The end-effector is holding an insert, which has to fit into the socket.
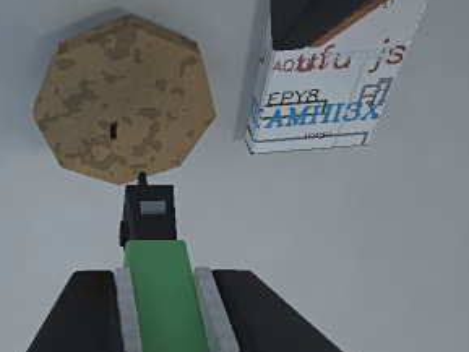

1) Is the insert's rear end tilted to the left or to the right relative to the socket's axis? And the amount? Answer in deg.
0°

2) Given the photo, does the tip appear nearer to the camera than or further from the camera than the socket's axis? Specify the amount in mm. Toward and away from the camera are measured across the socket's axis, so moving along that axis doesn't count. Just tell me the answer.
Nearer, 0.9 mm

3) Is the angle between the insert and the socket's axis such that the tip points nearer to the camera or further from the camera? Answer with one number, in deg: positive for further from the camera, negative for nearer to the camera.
0
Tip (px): (140, 177)
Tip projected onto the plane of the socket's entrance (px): (131, 124)
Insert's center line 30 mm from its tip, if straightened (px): (161, 317)
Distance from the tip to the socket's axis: 4.0 mm
